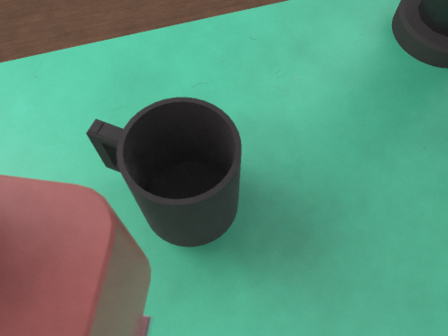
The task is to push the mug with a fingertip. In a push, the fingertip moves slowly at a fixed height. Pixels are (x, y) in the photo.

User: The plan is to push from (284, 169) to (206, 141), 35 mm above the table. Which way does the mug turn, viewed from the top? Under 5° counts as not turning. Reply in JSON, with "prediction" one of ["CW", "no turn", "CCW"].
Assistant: {"prediction": "CCW"}
